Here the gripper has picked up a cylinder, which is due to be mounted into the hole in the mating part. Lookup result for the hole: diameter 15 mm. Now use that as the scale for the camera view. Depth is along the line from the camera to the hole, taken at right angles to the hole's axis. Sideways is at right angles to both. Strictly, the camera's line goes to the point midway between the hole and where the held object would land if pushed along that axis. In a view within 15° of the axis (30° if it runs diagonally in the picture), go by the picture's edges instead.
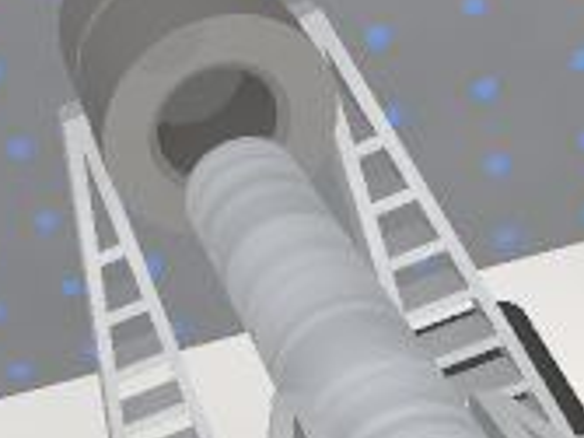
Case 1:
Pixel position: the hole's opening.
x=220, y=129

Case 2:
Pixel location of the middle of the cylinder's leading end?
x=237, y=183

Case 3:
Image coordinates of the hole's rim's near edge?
x=194, y=82

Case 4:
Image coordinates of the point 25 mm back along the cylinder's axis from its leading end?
x=300, y=288

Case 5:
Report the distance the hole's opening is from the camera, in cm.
17.3 cm

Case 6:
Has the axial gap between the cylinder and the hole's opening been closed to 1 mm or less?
No

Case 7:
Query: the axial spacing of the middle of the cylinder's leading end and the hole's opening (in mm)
9.1 mm

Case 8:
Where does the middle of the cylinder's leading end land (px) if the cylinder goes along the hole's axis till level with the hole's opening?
x=218, y=149

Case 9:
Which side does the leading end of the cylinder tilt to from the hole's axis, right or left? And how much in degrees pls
Left, 1 degree

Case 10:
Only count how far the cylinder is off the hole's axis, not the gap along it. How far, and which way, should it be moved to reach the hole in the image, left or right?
1.3 mm right

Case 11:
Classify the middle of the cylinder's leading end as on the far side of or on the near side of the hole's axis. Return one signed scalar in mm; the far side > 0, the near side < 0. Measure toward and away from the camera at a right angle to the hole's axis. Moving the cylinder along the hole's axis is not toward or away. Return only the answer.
2.3

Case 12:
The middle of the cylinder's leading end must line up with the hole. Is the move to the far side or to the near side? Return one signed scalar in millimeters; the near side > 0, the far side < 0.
2.3
